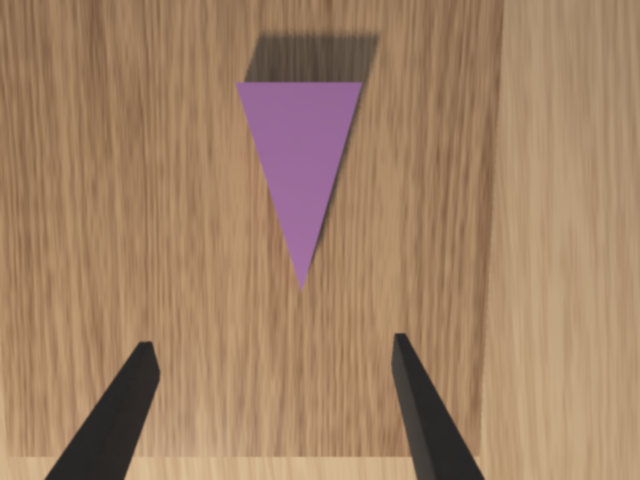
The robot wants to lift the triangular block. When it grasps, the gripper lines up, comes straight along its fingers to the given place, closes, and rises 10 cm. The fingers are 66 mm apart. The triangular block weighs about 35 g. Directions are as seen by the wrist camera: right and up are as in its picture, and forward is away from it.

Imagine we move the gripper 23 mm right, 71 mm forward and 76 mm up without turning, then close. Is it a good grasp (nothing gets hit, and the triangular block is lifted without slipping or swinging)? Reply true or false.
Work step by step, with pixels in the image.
Open fingertips: (268, 142) and (417, 139)
Their height above the table: 15 mm
Way in: a finger hits the triangular block at (265, 158).
Answer: false

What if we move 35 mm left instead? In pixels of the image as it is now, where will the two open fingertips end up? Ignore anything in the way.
(30, 357) and (267, 349)

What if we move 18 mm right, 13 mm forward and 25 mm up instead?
(229, 266) and (442, 260)

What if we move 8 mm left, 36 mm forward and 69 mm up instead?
(171, 140) and (353, 136)

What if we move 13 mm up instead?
(155, 311) and (391, 304)

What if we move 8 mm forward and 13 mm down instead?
(166, 394) and (388, 386)

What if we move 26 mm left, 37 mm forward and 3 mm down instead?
(123, 339) and (305, 333)

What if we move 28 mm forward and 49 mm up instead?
(186, 191) and (379, 186)

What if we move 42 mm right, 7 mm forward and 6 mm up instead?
(307, 331) and (529, 323)
